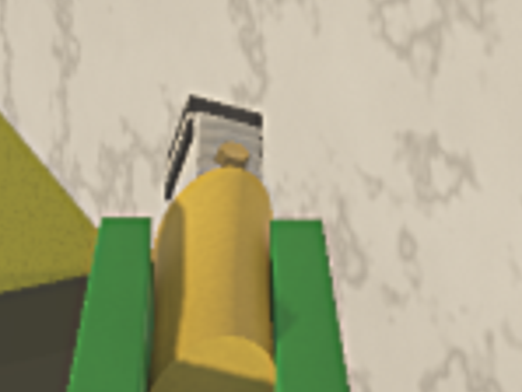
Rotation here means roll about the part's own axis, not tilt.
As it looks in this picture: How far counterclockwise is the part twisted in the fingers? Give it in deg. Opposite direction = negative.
-17
